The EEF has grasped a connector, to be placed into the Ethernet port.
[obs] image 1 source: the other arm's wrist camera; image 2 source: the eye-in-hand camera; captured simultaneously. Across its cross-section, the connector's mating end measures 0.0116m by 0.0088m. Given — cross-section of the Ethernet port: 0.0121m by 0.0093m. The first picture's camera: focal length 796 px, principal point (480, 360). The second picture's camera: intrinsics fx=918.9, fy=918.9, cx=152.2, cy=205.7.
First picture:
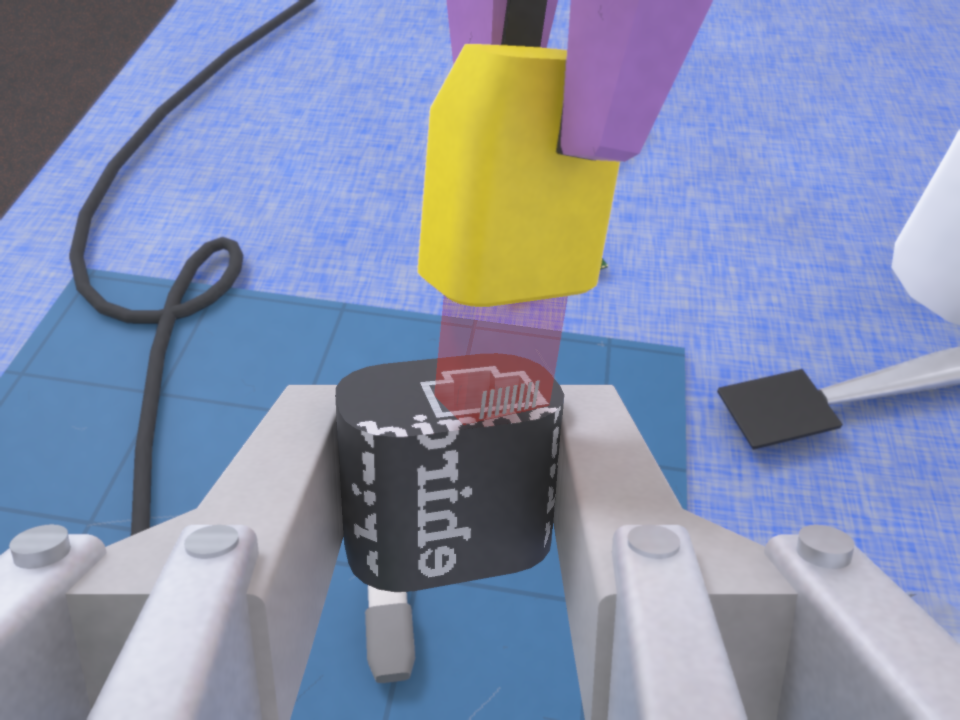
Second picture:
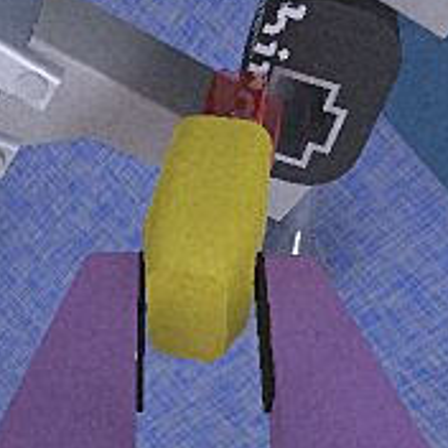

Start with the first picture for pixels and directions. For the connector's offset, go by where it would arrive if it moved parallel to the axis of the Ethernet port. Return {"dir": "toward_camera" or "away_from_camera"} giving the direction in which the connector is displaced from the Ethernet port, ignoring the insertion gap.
{"dir": "toward_camera"}
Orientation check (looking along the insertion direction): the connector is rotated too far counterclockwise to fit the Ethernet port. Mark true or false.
True
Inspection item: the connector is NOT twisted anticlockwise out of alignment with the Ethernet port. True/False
False
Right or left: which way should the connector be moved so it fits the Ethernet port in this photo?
left
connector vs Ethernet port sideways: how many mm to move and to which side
1.1 mm, left
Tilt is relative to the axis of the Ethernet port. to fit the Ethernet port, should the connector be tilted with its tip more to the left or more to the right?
right
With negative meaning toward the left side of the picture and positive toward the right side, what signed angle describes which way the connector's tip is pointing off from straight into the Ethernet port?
-5°
